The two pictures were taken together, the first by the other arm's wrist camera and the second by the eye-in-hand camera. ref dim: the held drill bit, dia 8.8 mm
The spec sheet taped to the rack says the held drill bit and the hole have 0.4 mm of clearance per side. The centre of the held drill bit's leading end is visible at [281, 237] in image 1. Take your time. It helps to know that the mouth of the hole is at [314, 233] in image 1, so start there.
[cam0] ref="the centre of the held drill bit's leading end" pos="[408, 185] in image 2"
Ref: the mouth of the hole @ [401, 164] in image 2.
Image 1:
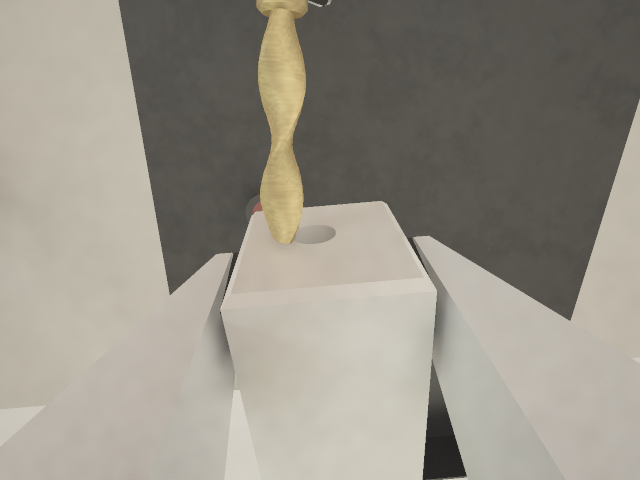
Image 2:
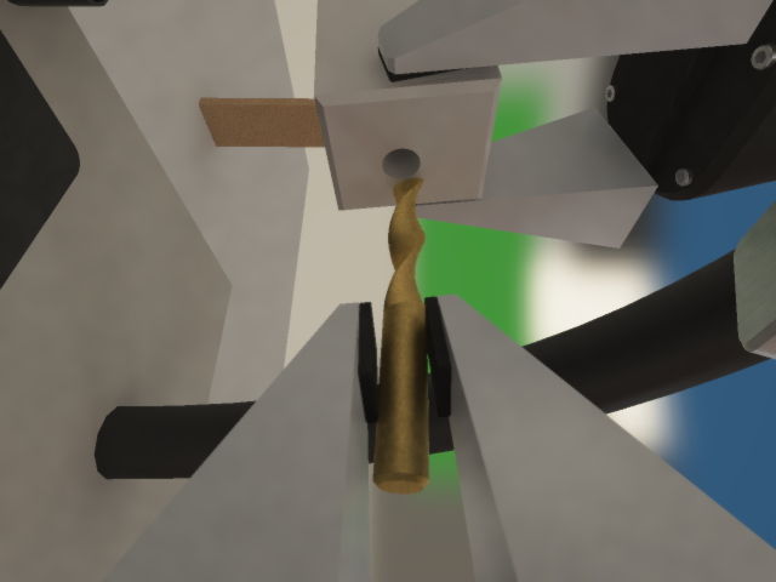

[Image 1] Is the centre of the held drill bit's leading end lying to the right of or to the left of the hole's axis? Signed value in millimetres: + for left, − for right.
7
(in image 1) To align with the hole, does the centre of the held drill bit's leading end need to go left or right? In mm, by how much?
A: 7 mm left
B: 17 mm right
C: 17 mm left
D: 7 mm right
D
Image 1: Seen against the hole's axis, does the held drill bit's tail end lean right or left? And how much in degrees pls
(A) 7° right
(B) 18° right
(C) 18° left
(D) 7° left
A
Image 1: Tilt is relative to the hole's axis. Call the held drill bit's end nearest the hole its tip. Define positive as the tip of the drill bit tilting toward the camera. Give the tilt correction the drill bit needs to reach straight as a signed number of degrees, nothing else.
-6
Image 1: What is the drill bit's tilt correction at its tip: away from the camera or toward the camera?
The tip needs 6° away from the camera.
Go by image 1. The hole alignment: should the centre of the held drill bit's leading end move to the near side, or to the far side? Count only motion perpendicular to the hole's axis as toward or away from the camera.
far side
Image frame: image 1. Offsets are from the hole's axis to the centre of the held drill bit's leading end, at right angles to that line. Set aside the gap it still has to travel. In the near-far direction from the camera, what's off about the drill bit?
It's too near the camera.
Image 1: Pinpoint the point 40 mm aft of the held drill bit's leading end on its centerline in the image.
[282, 21]
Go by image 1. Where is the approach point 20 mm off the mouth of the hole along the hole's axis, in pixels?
[305, 140]
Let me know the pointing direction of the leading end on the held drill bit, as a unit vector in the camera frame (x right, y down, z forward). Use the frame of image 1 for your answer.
[-0.04, 0.94, 0.34]
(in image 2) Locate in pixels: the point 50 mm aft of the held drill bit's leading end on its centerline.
[404, 351]
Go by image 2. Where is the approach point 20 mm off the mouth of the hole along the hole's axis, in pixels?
[408, 225]
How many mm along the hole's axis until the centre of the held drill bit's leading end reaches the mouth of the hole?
1 mm
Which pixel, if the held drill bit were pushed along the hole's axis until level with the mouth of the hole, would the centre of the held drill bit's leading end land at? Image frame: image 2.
[407, 184]
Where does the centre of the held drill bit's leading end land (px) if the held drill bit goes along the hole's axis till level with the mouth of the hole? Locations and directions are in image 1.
[282, 239]
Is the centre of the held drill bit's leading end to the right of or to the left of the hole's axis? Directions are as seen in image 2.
right
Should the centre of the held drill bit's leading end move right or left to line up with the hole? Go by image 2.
left
